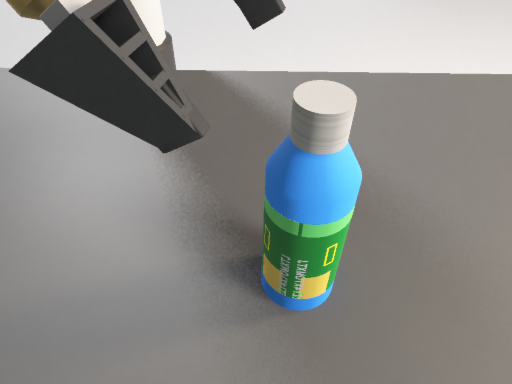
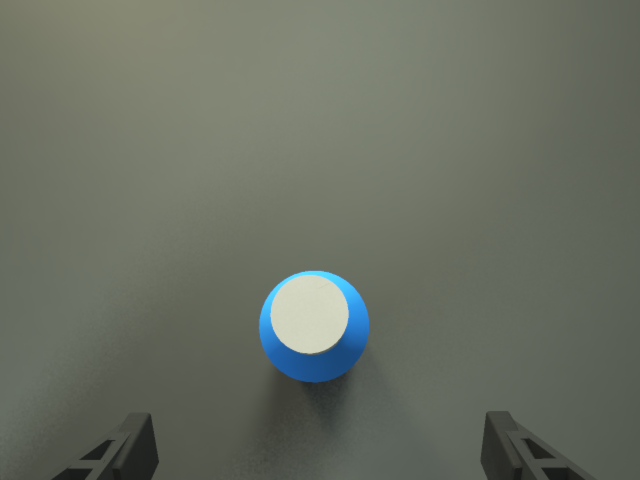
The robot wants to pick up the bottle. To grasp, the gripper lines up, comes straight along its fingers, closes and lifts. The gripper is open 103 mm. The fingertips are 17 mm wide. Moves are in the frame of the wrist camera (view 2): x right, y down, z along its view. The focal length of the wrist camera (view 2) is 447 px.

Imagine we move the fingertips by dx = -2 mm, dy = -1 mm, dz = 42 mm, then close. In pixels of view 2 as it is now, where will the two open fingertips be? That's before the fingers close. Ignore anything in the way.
[187, 391] and [439, 389]

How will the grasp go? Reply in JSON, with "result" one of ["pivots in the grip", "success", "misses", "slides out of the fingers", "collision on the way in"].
{"result": "misses"}

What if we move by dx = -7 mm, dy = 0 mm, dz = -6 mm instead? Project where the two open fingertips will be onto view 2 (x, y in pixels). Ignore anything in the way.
[127, 446] and [467, 445]

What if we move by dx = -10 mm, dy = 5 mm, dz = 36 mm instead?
[163, 409] and [423, 408]

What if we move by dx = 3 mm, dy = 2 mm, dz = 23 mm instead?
[187, 415] and [468, 414]

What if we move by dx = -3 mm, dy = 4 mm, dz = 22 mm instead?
[169, 421] and [452, 420]
